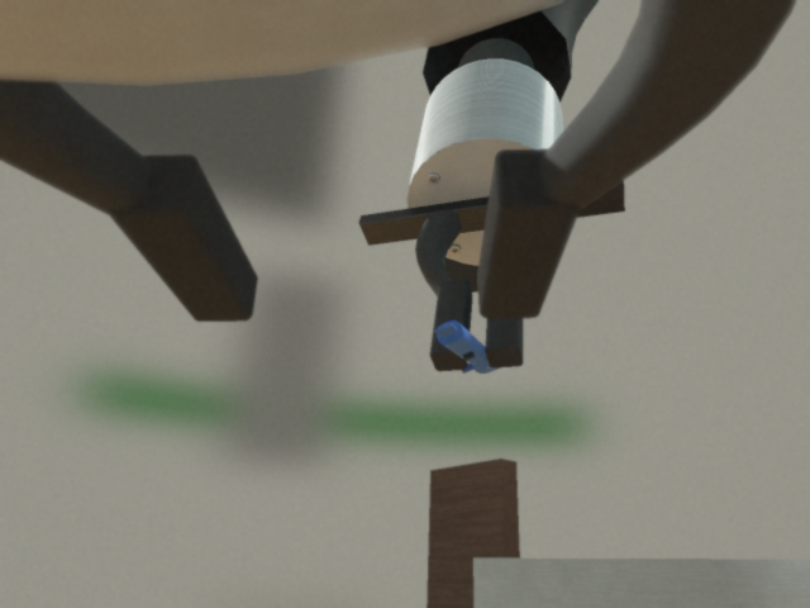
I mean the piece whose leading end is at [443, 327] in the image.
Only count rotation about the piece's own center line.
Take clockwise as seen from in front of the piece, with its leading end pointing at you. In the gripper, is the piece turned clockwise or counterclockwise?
counterclockwise
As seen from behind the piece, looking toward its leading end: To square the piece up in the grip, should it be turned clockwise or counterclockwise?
counterclockwise
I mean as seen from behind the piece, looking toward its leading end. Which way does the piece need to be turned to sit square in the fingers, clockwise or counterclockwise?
counterclockwise
